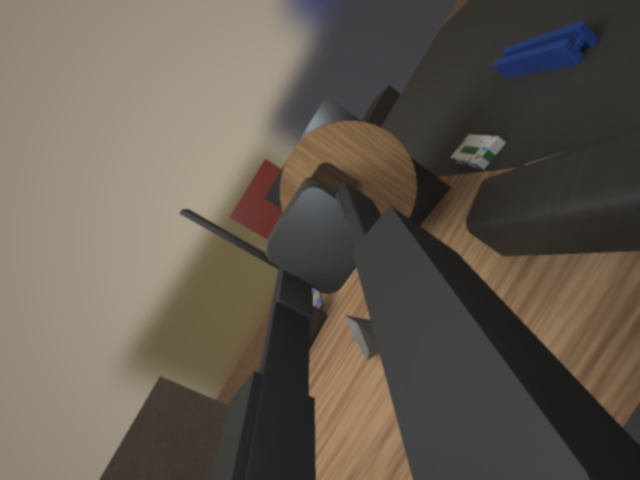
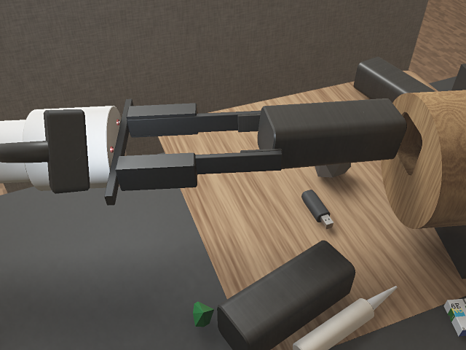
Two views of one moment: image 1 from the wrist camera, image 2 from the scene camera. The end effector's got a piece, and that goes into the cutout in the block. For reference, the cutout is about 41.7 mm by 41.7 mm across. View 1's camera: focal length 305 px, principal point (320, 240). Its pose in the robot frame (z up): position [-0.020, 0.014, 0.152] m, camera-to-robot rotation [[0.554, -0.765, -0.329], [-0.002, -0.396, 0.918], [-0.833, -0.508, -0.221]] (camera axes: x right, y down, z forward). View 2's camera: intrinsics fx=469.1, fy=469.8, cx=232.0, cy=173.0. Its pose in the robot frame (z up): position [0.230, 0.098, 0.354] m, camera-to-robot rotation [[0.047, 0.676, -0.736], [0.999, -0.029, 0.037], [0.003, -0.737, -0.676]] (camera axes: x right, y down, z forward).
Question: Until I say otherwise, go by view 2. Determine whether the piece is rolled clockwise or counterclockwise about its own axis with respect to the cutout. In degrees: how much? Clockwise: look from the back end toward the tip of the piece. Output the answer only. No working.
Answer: clockwise, 1°
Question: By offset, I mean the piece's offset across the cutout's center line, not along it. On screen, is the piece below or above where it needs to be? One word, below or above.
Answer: above
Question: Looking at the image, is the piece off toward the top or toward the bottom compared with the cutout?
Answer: It's off toward the top of the image.
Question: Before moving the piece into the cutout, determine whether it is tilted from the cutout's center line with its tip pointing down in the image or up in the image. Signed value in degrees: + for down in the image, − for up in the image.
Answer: -1
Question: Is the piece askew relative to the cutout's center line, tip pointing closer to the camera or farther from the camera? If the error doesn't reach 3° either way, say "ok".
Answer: farther
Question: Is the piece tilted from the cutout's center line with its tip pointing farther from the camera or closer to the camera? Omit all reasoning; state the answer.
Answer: farther
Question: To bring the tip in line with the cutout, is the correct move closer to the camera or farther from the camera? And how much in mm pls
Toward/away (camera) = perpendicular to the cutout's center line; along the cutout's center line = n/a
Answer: closer, 8.1 mm
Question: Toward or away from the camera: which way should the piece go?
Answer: Toward the camera
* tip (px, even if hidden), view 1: (315, 209)
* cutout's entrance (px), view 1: (331, 194)
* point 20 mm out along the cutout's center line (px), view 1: (332, 200)
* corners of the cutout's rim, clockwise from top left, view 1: (324, 158), (366, 187), (337, 227), (296, 201)
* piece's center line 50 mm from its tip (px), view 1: (317, 219)
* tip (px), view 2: (390, 128)
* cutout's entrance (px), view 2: (406, 144)
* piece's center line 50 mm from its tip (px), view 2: (335, 132)
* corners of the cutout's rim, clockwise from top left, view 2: (404, 109), (423, 140), (409, 179), (392, 147)
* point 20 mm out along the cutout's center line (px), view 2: (383, 145)
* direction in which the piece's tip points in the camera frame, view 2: [0.98, -0.09, 0.20]
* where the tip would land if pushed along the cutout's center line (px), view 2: (402, 128)
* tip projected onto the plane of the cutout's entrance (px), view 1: (315, 205)
